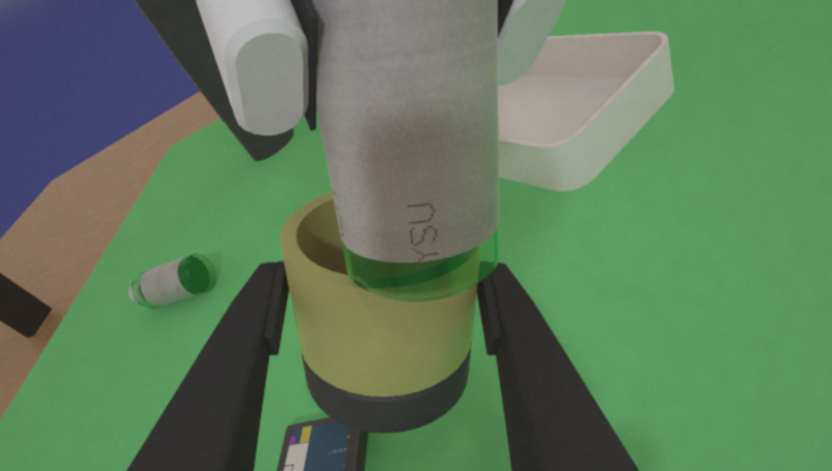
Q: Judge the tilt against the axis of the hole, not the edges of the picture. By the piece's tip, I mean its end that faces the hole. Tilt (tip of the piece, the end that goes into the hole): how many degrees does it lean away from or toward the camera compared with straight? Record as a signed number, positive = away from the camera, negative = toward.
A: -6°
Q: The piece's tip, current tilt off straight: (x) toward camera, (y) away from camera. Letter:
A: x
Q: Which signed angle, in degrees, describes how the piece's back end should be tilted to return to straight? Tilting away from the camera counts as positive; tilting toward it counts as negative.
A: -6°
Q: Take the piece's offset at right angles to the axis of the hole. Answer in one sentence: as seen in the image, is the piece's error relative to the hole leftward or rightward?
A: Its error is rightward.
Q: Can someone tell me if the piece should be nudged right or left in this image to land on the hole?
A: It should be nudged left.
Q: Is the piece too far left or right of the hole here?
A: right
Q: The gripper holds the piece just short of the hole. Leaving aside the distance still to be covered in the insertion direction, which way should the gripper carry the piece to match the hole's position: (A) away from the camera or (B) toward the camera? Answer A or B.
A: A
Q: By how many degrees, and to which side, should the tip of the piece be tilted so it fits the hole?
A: 5° to the left
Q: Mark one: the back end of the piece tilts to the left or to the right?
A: left
